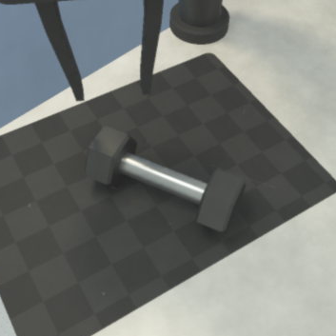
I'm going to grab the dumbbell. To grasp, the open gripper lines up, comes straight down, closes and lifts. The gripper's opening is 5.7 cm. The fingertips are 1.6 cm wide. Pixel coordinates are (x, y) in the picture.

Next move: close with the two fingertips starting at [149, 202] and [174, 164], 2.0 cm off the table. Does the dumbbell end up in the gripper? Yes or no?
Yes
